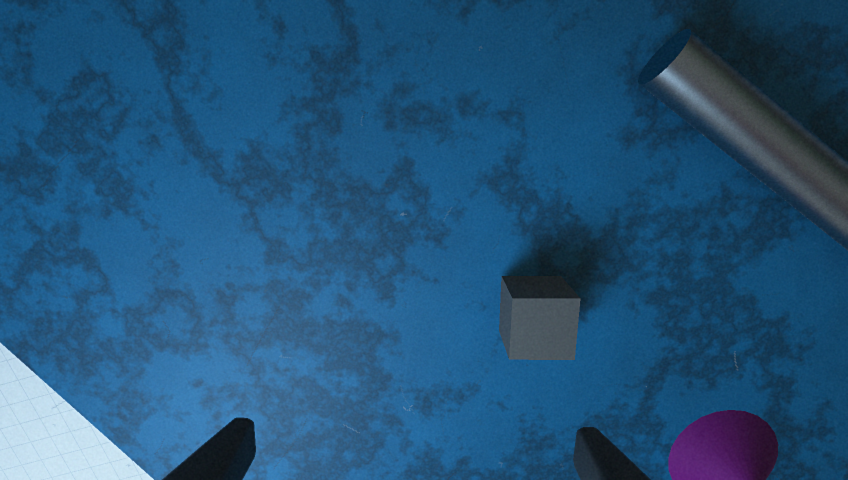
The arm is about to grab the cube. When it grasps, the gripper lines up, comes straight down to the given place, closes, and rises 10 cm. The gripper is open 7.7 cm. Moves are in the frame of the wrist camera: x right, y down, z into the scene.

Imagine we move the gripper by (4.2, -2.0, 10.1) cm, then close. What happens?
It's held firmly, and lifts cleanly.

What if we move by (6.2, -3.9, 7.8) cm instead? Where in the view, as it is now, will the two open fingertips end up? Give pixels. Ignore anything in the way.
(476, 259) and (664, 264)

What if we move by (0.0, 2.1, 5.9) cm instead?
(313, 426) and (523, 431)

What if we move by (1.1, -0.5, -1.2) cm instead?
(285, 438) and (642, 448)
